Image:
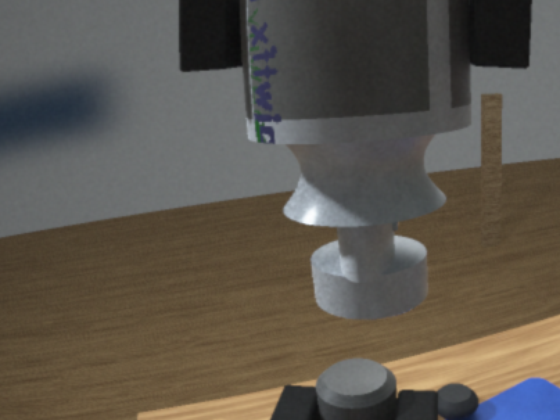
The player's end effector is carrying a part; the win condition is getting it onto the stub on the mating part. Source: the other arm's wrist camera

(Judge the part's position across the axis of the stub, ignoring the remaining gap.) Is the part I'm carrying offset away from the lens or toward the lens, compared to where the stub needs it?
It's offset away from the lens.
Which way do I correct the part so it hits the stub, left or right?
left
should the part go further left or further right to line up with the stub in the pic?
further left
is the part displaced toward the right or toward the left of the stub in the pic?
toward the right
